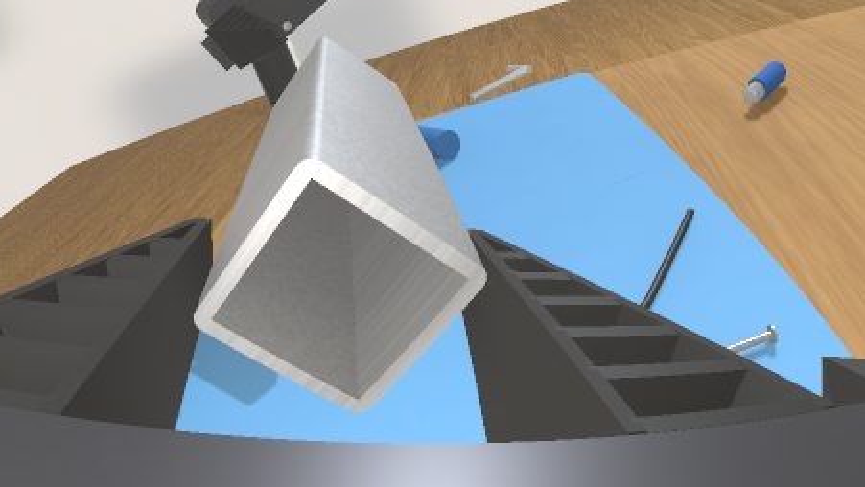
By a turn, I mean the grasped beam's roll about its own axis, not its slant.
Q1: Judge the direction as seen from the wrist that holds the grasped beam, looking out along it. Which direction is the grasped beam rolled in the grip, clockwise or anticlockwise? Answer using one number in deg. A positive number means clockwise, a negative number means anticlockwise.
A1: 32
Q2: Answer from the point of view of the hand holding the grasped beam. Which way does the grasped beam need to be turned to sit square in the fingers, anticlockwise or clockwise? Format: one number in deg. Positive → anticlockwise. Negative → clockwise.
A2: 32
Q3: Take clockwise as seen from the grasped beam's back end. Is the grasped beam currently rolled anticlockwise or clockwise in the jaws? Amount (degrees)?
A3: clockwise, 32°
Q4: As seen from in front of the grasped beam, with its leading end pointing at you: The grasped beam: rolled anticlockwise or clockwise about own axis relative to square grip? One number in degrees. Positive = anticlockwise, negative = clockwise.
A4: 32
